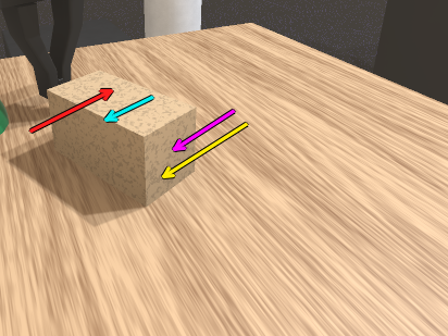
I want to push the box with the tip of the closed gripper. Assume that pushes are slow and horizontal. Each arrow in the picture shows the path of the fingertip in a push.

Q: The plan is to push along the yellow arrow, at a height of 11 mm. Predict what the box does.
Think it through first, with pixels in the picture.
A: The push goes from (246, 124) to (163, 176).
In the picture, it goes mostly left.
The center of mass is at (120, 130). Projected to the push's height, it's at (121, 144).
The push's line passes below the center of mass.
Pushing left, below the center of mass, turns it clockwise.
Answer: It slides, and turns clockwise by about 40° (seen from above).
